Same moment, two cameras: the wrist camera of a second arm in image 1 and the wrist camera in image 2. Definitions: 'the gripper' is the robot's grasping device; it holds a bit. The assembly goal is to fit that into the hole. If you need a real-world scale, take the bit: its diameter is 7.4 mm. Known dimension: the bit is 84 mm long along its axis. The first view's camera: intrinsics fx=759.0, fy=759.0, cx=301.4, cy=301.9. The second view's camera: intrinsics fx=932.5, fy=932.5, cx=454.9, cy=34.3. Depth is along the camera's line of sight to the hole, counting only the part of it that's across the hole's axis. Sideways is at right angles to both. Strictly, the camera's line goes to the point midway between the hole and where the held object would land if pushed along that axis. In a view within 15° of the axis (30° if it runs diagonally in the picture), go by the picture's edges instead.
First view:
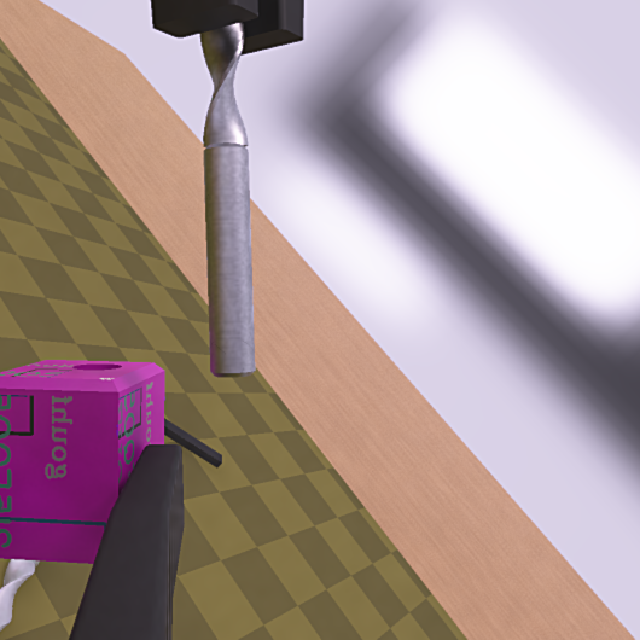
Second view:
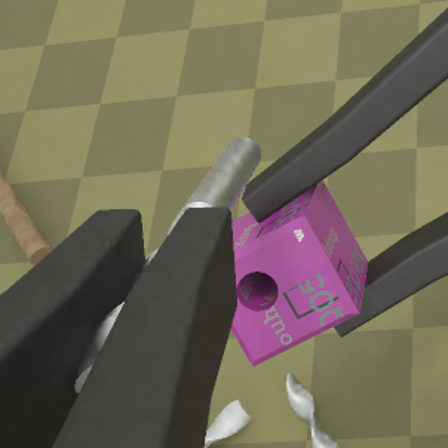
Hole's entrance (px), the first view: [97, 366]
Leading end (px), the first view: [233, 375]
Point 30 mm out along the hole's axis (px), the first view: [97, 205]
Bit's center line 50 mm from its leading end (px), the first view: [223, 73]
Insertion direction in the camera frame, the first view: [-0.01, 1.00, 0.05]
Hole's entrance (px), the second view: [257, 291]
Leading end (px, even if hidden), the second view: [244, 153]
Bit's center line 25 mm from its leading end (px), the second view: [216, 196]
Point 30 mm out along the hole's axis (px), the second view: [226, 358]
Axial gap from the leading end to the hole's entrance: 1.0 mm
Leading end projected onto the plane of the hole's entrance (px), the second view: [245, 151]
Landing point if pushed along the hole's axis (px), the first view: [233, 381]
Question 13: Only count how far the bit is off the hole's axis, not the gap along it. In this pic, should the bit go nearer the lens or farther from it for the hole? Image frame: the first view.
Farther
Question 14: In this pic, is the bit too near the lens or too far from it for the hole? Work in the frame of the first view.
Too near
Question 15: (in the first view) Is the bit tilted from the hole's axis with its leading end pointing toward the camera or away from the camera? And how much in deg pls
Toward, 2°
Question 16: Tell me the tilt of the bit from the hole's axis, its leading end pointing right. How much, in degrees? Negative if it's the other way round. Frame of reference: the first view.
2
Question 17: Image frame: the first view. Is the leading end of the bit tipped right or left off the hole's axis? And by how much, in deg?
Right, 2°
